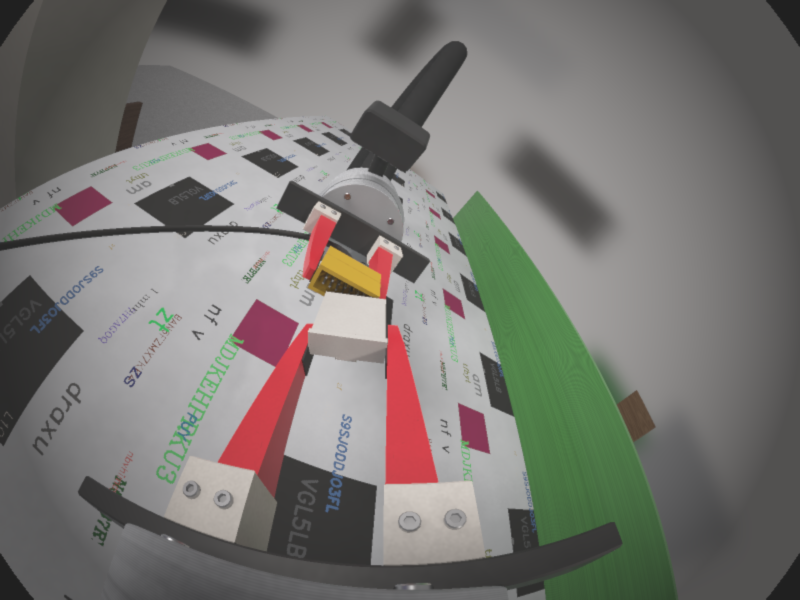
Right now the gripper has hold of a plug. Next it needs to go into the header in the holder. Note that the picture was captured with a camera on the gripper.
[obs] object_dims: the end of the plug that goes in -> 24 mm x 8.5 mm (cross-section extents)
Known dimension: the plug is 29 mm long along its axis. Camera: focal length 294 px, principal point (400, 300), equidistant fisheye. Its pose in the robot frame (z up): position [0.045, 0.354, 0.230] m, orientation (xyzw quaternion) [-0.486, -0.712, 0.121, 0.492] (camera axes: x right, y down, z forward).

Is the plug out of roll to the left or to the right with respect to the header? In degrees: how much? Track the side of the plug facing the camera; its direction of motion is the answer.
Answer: Left, 24°

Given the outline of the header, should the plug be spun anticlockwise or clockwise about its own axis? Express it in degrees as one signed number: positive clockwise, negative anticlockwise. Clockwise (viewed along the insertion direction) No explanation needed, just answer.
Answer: +24

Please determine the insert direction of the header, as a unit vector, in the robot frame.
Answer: [-0.99, 0.00, -0.13]

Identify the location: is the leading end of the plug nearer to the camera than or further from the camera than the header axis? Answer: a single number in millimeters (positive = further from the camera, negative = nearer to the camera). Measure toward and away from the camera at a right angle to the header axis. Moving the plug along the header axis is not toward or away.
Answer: +1.8

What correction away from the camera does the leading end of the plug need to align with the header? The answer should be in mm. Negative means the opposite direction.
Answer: -1.8

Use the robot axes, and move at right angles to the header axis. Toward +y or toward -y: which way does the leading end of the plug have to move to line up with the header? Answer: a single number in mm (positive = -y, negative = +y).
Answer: +6.2

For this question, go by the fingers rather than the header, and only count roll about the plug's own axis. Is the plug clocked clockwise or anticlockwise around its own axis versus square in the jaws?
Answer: Clockwise

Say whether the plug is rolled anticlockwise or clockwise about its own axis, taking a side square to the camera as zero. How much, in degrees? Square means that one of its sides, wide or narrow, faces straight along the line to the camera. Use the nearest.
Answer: Anticlockwise, 4°

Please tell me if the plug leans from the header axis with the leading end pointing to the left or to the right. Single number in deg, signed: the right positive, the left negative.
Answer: 0

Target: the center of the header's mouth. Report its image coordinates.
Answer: (343, 292)

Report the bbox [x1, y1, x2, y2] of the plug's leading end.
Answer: [325, 291, 385, 317]

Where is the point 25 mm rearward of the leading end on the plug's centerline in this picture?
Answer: (347, 341)

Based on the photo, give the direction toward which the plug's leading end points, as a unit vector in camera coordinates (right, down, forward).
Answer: [-0.03, -0.48, 0.88]

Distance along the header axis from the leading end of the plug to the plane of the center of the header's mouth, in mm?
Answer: 4.3 mm

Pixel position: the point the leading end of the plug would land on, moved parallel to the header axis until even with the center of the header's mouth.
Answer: (356, 299)

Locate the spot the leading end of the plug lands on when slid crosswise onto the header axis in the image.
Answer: (341, 297)
